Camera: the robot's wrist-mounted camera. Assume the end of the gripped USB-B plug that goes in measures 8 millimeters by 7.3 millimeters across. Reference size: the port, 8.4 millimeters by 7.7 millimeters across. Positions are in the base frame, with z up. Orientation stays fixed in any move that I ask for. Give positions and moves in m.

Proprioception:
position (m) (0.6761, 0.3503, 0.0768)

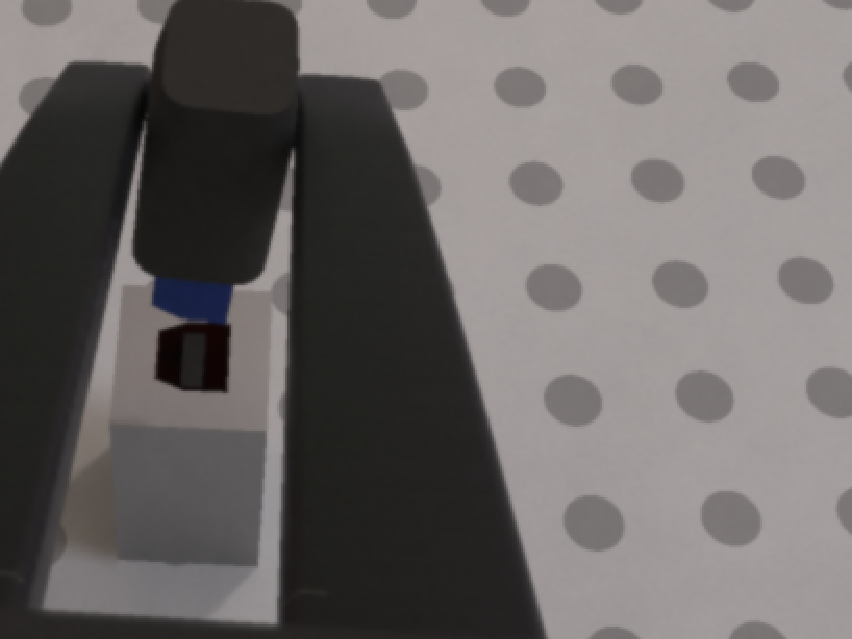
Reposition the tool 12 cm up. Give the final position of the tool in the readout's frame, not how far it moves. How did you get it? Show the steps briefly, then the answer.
Now at (0.6761, 0.3503, 0.0768)
Move by (0.0000, 0.0000, 0.1200)
x: 0.6761 + 0.0000 = 0.6761
y: 0.3503 + 0.0000 = 0.3503
z: 0.0768 + 0.1200 = 0.1968
Final answer: (0.6761, 0.3503, 0.1968)
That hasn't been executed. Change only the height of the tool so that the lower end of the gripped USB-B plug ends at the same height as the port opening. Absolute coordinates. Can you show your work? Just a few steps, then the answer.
Now at (0.6761, 0.3503, 0.0768)
Move by (0.0000, 0.0000, -0.0180)
x: 0.6761 + 0.0000 = 0.6761
y: 0.3503 + 0.0000 = 0.3503
z: 0.0768 - 0.0180 = 0.0588
Final answer: (0.6761, 0.3503, 0.0588)
